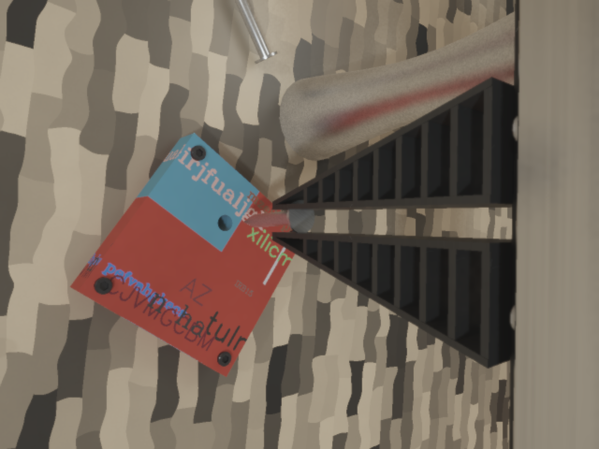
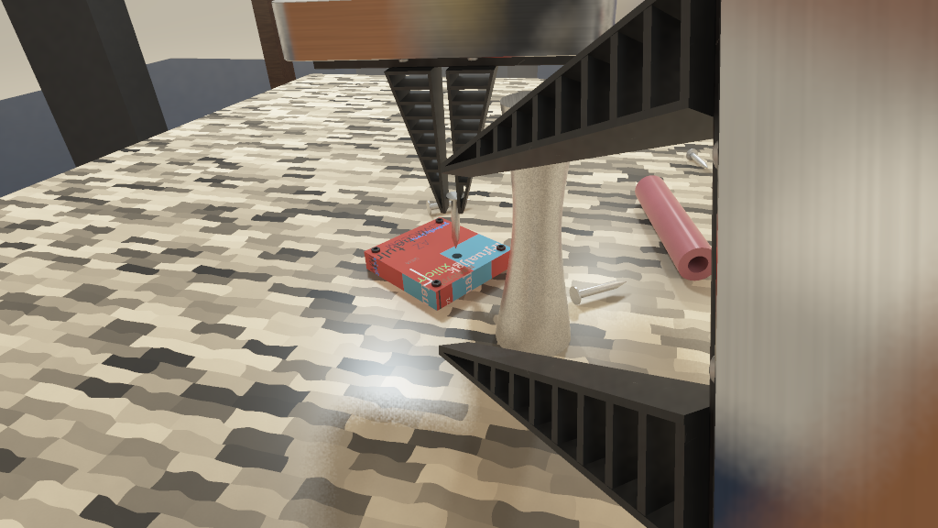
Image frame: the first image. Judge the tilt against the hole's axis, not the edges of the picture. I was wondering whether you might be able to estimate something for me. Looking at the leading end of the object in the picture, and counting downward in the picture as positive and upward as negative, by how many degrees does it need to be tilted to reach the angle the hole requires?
-2°

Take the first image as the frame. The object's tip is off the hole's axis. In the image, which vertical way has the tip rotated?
Down

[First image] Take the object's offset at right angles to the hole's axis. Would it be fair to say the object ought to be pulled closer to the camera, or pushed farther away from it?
pulled
